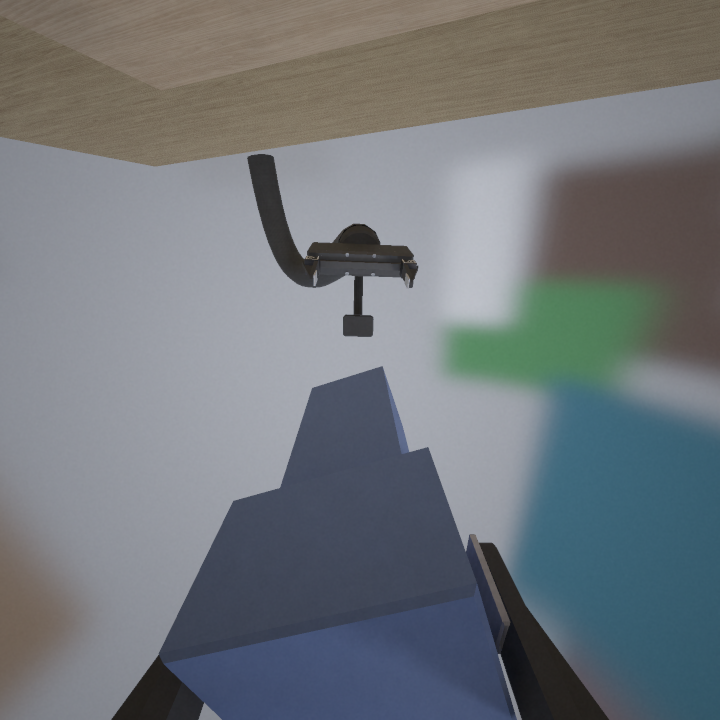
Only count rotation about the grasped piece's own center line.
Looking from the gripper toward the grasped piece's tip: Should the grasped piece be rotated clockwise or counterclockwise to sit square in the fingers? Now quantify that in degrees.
19 degrees clockwise
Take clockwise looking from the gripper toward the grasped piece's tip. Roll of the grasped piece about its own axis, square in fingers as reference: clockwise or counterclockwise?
counterclockwise
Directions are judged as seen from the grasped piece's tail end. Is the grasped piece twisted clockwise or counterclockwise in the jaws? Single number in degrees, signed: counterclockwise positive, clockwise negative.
19
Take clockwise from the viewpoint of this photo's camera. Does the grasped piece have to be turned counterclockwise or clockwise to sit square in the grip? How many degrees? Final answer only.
19 degrees clockwise
